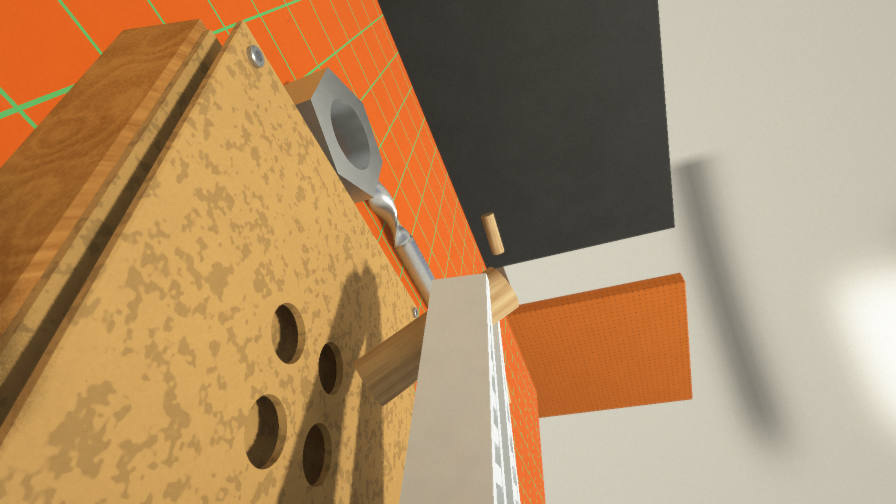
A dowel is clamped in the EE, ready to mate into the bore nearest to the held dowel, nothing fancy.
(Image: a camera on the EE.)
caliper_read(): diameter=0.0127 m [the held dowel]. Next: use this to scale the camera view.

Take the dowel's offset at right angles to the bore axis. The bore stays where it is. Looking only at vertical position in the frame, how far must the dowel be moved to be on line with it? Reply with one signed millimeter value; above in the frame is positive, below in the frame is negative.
+4.7 mm
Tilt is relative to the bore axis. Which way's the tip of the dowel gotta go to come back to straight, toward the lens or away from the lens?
Away
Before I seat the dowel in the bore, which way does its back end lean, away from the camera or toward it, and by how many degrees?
Away from the camera, by 16 degrees.
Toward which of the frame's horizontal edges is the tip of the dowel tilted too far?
Toward the bottom edge
